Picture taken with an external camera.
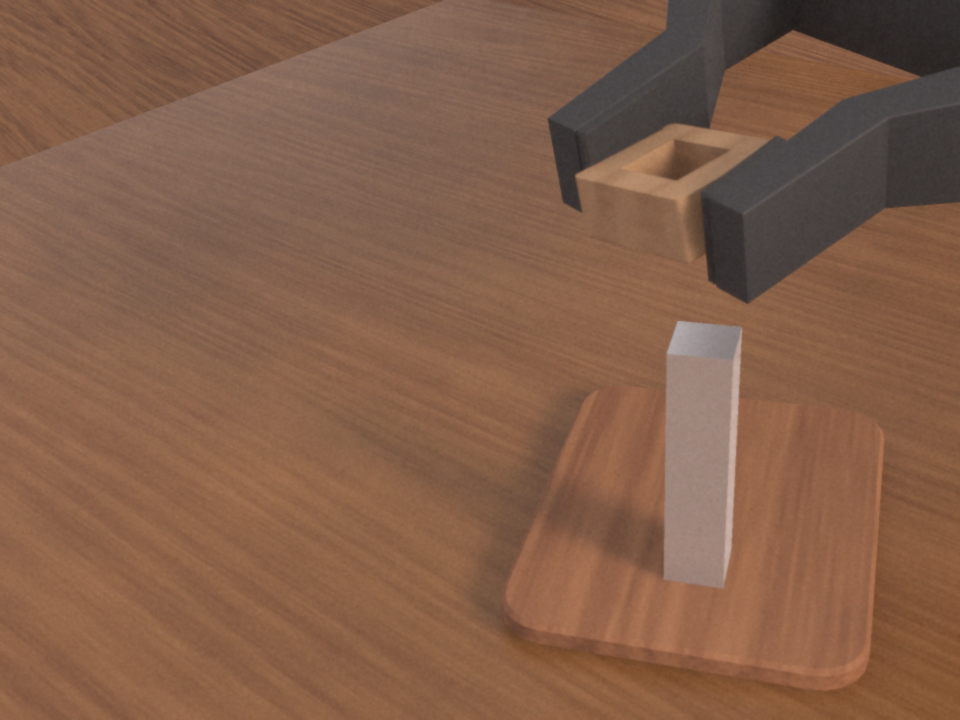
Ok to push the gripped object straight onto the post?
Not yet. Tilt the gripped object's back end 9.1° right, pivoting on its lower end. Twist it 33.6° counterclockwise, as seen from its back end. Shift the gripped object 3 mm right and 2 mm towards the camera. Then guide it straight on.

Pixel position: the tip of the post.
[704, 340]

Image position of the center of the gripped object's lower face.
[684, 220]

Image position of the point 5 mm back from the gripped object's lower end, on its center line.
[679, 189]

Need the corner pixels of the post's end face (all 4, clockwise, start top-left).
[677, 321], [742, 326], [733, 360], [666, 353]

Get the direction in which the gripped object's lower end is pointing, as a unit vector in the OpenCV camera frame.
[0.22, 0.85, 0.48]

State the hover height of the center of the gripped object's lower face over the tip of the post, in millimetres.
20

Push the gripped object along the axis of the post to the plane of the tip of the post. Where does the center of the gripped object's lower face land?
[682, 333]
